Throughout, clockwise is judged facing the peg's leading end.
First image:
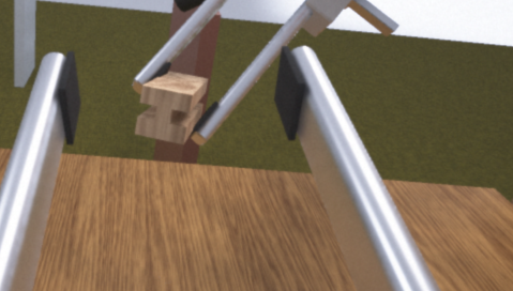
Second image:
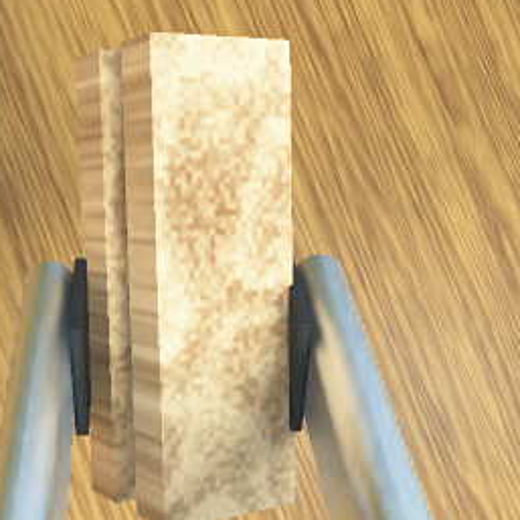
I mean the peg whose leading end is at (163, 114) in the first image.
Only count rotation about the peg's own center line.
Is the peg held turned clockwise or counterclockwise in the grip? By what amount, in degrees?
29° counterclockwise
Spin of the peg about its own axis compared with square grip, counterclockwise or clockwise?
Counterclockwise
